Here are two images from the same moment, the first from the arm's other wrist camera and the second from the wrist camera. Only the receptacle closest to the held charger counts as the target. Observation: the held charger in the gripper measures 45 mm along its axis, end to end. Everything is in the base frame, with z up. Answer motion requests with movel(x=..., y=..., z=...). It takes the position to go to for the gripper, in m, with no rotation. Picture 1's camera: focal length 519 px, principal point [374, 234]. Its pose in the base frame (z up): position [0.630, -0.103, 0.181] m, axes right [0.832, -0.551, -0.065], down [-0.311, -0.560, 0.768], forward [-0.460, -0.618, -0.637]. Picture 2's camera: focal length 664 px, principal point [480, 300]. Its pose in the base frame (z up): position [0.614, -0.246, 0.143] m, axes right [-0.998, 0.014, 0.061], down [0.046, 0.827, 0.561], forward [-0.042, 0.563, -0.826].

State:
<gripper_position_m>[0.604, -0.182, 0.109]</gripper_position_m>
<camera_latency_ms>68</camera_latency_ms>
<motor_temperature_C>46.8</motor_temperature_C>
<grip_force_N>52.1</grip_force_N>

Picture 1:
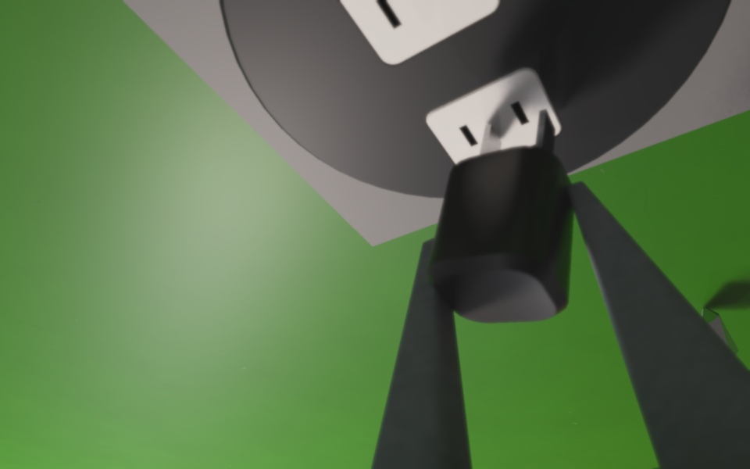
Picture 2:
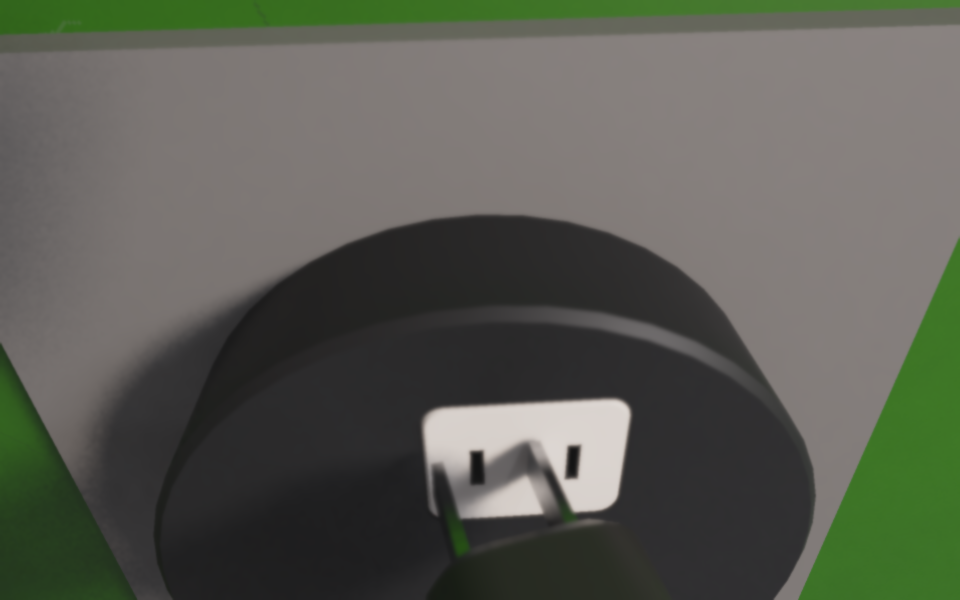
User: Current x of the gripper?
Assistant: 0.604
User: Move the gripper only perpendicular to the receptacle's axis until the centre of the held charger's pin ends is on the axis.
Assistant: movel(x=0.599, y=-0.180, z=0.109)
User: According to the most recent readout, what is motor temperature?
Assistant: 46.8 C
